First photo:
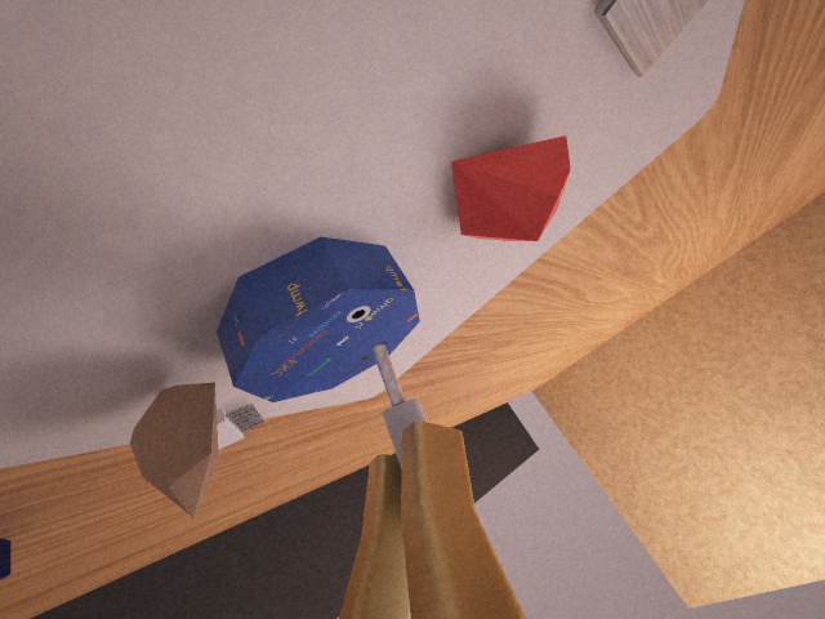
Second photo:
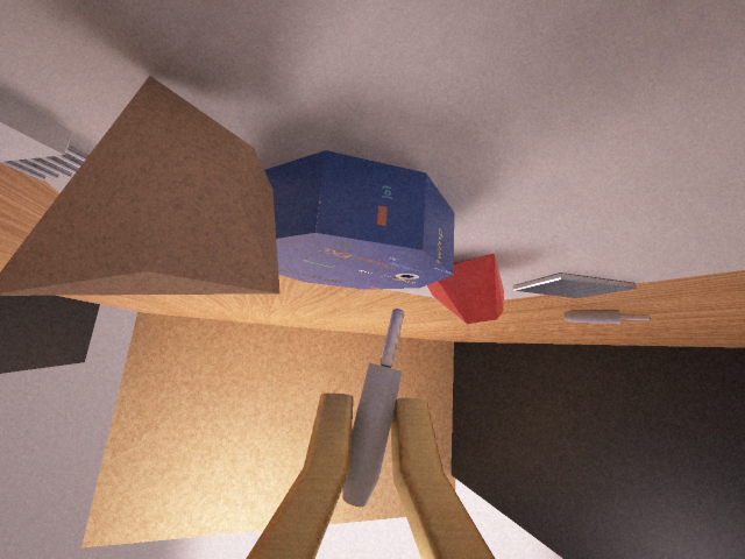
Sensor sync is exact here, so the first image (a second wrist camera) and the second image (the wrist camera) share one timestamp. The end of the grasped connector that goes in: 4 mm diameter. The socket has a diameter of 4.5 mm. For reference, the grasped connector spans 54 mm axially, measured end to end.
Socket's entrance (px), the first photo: (358, 314)
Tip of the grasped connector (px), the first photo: (377, 345)
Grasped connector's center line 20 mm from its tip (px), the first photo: (402, 412)
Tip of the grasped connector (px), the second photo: (399, 309)
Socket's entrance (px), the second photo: (407, 276)
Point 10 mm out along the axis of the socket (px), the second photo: (405, 307)
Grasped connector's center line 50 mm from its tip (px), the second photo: (358, 484)
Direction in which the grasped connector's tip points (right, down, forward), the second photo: [0.25, -0.93, 0.26]
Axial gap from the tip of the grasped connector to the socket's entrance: 1.07 cm
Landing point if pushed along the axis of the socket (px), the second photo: (401, 277)
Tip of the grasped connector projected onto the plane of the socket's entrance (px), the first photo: (361, 316)

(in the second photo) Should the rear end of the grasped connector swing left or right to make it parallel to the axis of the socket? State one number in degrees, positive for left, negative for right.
-9

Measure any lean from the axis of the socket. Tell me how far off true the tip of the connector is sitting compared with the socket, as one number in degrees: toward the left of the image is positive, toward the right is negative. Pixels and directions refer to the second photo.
-9°

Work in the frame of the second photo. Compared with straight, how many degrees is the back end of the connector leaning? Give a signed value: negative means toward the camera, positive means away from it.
-4°

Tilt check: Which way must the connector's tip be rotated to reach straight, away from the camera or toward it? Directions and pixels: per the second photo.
The tip must be rotated 4° toward the camera.

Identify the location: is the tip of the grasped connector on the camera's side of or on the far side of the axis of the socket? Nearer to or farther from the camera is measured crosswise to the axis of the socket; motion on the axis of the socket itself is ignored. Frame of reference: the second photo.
Far side

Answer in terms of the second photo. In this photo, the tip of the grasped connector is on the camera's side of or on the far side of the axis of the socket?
Far side
